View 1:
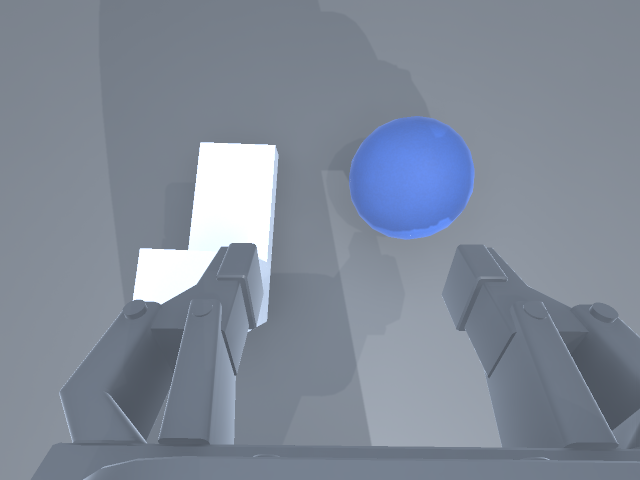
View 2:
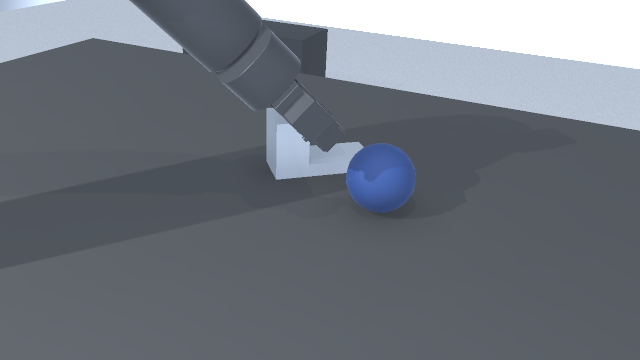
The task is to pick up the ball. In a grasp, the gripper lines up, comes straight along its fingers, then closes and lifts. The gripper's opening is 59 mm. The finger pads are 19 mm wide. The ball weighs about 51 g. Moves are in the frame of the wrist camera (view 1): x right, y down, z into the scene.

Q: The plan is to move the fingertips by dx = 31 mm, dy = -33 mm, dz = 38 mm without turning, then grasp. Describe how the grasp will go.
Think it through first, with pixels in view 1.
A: Open fingertips: (348, 185) and (483, 186)
Their height above the table: 34 mm
Way in: clear.
The fingers overlap it by 19 mm from their tips.
Width at the pads: 51 mm
Once gripped, the pads press on it about 15° from head-on.
Weight: about 51 g
Center of mass: (408, 180)
The pads can hold that.
Answer: It's held firmly, and lifts cleanly.

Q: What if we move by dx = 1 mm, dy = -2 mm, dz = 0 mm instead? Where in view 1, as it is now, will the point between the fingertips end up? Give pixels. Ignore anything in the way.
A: (356, 264)

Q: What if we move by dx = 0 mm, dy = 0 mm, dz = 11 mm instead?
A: (350, 267)
